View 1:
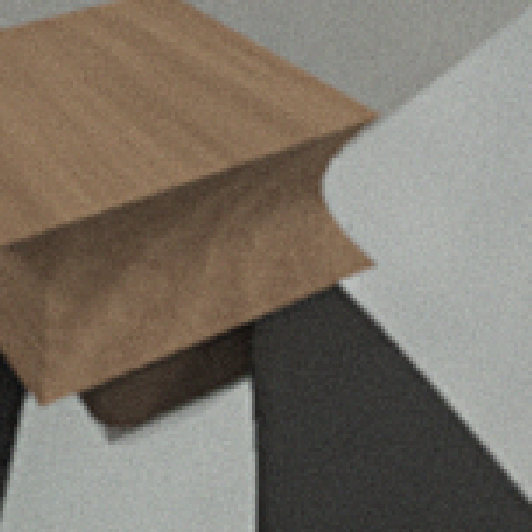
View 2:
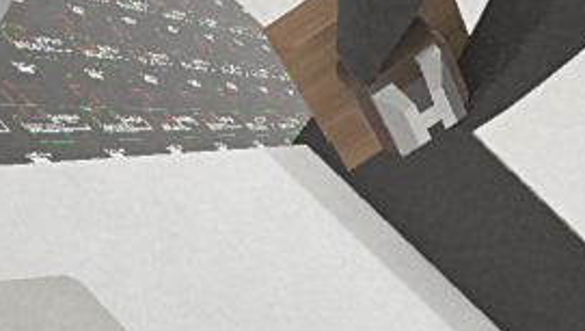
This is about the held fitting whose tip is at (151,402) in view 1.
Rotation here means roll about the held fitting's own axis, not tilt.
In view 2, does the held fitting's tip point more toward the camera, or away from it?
toward

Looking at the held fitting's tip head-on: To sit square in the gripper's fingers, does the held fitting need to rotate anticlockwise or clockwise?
anticlockwise
